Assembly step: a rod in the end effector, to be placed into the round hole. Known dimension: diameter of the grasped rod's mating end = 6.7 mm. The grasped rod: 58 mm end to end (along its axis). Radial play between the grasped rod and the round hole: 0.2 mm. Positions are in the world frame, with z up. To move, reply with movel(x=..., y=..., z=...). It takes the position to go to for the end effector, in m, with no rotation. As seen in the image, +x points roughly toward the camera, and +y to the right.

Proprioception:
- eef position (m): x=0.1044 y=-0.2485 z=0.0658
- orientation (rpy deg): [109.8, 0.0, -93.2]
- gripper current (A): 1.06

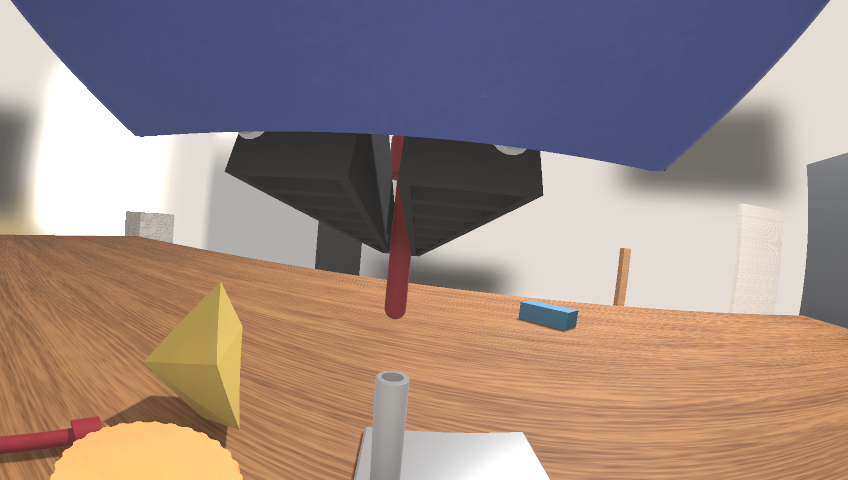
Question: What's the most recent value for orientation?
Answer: [109.8, 0.0, -93.2]
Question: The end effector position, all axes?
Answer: x=0.1044 y=-0.2485 z=0.0658
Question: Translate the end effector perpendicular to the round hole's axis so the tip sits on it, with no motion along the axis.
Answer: movel(x=0.1079, y=-0.2475, z=0.0658)
